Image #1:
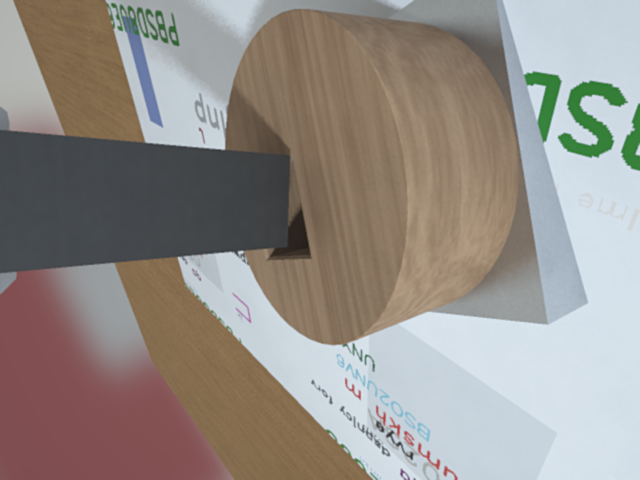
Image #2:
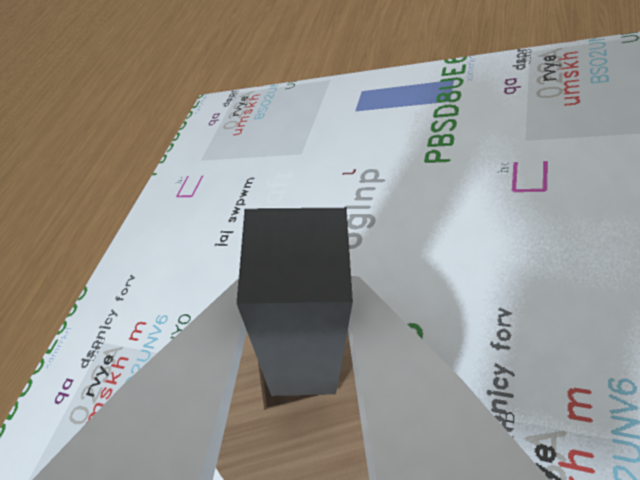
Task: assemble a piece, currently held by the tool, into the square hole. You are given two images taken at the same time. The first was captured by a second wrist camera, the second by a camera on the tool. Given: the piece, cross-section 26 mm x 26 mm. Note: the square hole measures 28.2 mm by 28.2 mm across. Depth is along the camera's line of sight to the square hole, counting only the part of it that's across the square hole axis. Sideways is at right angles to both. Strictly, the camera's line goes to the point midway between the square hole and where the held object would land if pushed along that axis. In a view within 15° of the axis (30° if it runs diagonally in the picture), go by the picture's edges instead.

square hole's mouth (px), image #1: [277, 213]
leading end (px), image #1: [262, 199]
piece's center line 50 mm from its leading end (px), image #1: [82, 198]
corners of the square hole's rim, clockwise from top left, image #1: [250, 177], [291, 160], [309, 255], [266, 257]
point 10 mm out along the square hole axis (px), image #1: [249, 218]
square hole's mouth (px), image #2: [293, 366]
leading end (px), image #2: [303, 362]
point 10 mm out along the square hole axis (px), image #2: [289, 356]
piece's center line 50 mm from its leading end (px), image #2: [300, 318]
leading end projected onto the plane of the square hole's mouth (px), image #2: [305, 368]
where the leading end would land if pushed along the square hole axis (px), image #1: [278, 196]
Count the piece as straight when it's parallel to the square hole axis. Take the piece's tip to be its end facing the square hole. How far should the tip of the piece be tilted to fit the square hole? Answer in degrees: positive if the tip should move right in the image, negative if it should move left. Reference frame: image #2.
+5°
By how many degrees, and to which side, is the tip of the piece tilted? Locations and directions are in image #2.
5° to the left
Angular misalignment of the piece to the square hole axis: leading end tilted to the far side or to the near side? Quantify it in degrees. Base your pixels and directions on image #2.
far side, 11 degrees
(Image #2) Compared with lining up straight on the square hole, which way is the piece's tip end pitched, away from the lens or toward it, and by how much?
Away from the lens, 11°
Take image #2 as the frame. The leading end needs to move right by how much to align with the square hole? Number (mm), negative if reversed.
-4
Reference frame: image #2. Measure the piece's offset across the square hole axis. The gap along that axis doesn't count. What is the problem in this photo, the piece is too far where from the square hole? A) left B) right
B
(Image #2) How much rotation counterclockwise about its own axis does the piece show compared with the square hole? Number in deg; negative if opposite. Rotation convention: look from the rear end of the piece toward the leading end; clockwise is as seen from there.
-12
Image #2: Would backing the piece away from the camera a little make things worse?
No
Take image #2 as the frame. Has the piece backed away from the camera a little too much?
No
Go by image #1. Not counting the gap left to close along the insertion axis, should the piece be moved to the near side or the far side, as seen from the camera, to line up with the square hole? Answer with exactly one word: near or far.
far
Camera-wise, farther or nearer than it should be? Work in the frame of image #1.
Nearer
